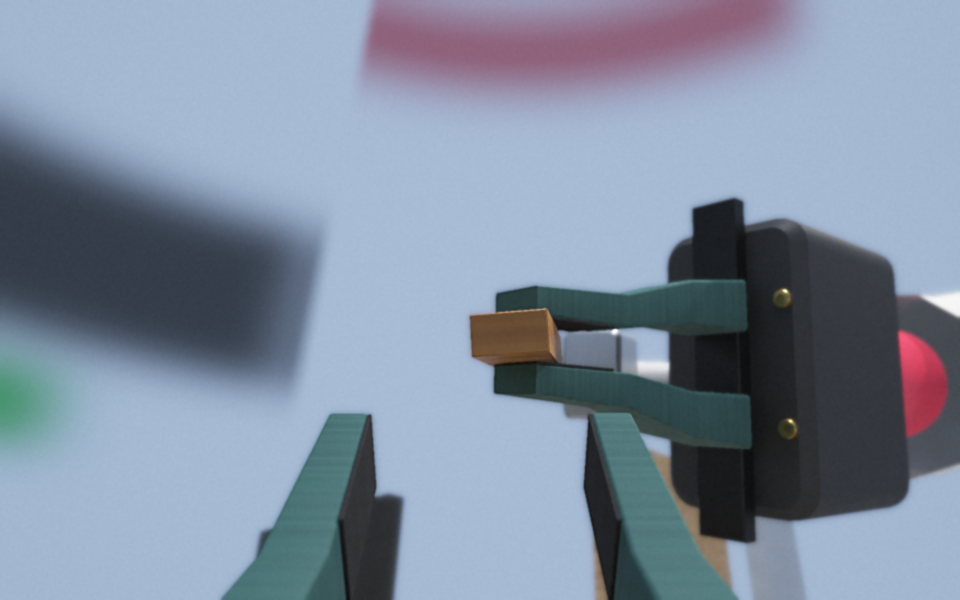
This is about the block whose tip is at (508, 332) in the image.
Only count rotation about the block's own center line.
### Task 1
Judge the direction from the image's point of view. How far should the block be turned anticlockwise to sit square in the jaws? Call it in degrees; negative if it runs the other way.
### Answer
-5
